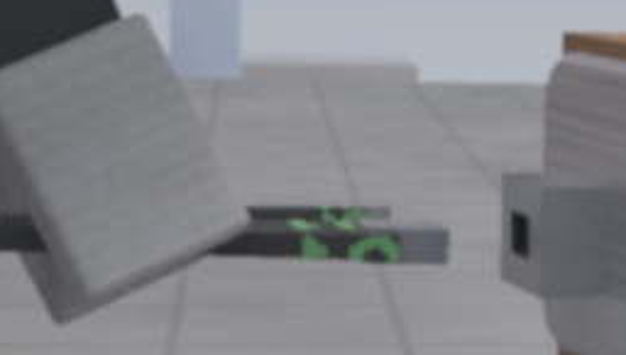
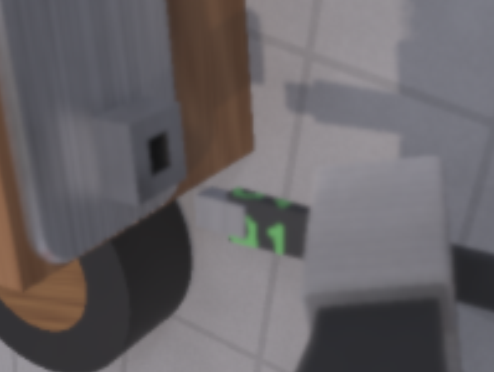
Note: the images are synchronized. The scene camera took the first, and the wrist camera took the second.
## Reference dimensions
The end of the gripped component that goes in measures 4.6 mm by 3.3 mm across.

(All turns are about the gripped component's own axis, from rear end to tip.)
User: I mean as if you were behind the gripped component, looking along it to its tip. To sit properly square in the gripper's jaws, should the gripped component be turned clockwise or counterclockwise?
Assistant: counterclockwise
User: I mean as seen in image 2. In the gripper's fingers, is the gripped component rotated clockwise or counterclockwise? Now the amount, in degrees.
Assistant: 19° clockwise
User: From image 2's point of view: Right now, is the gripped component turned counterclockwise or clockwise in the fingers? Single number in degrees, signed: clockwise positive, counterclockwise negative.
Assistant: 19
